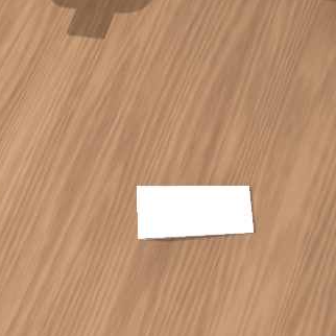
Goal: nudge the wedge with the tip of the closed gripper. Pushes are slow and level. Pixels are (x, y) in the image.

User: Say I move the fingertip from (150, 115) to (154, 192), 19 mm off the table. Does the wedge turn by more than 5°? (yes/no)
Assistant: yes
